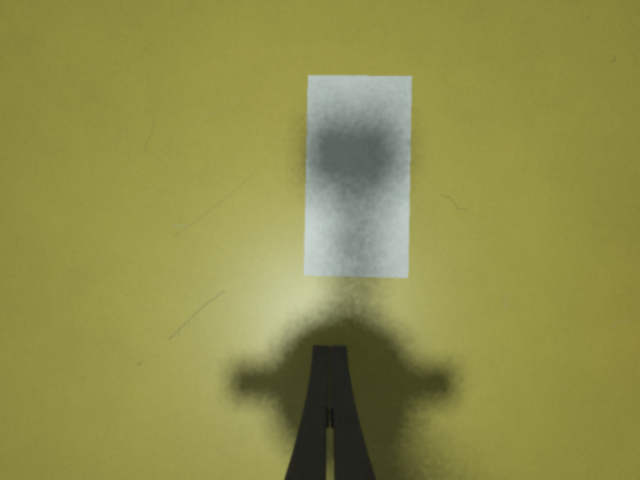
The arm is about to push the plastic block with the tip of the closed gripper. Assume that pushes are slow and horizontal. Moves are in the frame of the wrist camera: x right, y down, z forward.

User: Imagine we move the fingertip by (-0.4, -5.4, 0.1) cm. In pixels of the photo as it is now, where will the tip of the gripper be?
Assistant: (320, 236)

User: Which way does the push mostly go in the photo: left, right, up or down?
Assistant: up

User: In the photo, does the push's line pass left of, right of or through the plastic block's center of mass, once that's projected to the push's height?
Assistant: Left of it

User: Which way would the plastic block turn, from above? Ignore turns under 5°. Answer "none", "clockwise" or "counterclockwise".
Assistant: clockwise
